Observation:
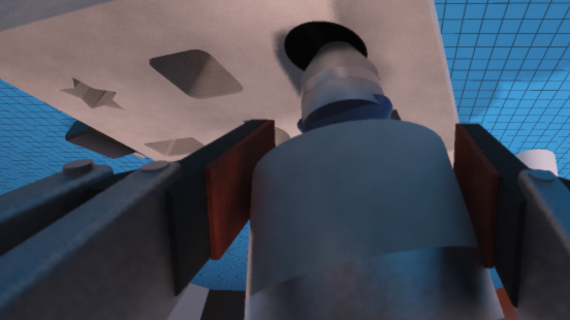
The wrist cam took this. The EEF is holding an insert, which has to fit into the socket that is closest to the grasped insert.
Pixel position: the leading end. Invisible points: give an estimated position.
(336, 55)
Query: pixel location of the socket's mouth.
(326, 52)
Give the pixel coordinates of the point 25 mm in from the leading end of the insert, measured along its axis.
(343, 106)
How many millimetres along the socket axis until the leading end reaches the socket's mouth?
2 mm
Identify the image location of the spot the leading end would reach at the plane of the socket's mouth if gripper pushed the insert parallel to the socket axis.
(337, 52)
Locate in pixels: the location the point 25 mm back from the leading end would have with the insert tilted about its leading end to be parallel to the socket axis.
(328, 107)
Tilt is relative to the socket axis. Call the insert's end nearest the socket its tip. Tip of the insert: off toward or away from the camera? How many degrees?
Away, 3°
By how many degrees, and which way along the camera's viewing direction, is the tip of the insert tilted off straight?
3° away from the camera
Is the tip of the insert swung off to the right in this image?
No.
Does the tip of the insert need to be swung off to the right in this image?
Yes.
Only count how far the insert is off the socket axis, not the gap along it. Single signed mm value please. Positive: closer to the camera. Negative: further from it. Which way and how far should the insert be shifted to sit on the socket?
-1
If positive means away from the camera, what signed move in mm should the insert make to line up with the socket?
+1 mm
